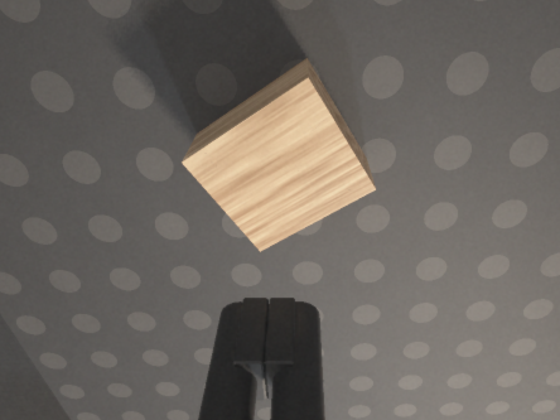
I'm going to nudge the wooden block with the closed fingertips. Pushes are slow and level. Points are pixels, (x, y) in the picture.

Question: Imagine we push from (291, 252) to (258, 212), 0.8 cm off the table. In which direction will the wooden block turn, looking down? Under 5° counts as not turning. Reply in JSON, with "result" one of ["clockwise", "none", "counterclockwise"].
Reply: {"result": "clockwise"}
